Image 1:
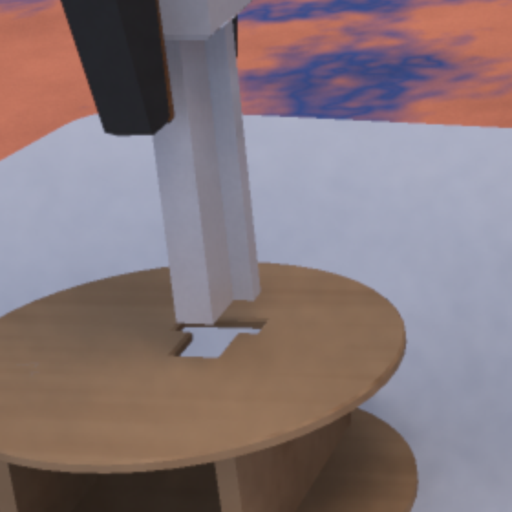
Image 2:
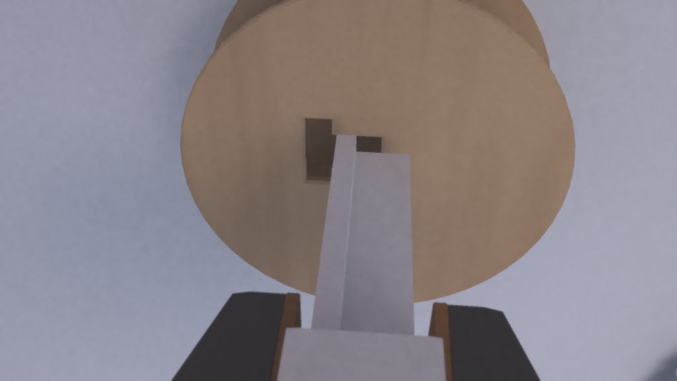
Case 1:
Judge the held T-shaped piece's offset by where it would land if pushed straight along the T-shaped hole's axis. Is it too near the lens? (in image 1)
Yes

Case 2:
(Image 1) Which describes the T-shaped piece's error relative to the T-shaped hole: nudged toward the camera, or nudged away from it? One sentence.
It's nudged toward the camera.
